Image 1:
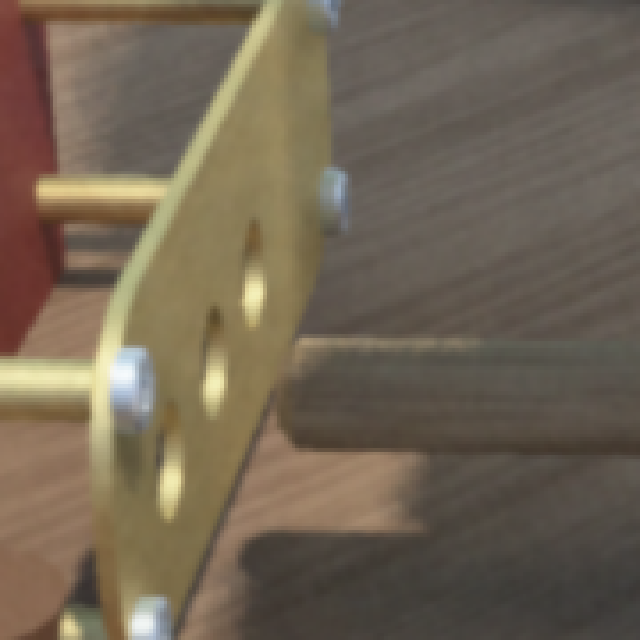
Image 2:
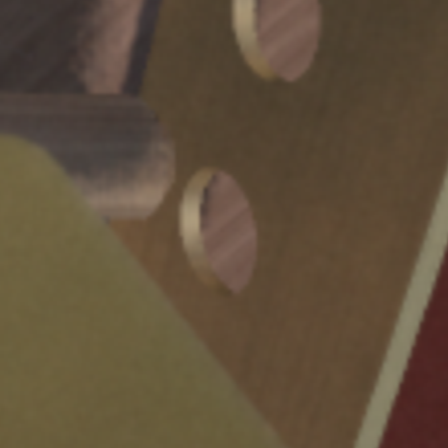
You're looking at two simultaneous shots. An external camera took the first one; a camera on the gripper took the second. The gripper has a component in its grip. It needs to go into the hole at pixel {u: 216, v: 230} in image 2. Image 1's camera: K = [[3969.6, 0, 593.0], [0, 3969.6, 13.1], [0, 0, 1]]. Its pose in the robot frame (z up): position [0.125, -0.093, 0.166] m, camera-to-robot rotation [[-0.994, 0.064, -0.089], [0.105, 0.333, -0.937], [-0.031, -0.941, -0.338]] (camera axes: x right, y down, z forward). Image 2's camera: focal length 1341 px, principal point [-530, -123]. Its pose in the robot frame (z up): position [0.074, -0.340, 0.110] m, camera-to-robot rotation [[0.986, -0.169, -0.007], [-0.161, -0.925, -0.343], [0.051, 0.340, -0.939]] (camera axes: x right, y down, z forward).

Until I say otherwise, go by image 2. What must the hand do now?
Shift the component 6 mm toward the bottom of the picture and 4 mm away from the viewer. Then guide it straight in.
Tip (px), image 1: [282, 393]
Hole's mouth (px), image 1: [213, 361]
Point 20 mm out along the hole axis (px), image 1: [438, 364]
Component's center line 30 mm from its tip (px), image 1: [628, 399]
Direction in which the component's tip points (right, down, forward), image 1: [-0.99, -0.01, 0.10]
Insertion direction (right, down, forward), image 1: [-0.99, -0.01, 0.10]
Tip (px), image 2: [151, 156]
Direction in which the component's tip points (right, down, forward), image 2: [1.00, 0.02, 0.06]
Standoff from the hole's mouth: 7 mm
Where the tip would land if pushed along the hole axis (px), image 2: [240, 157]
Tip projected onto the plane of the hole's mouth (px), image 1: [197, 392]
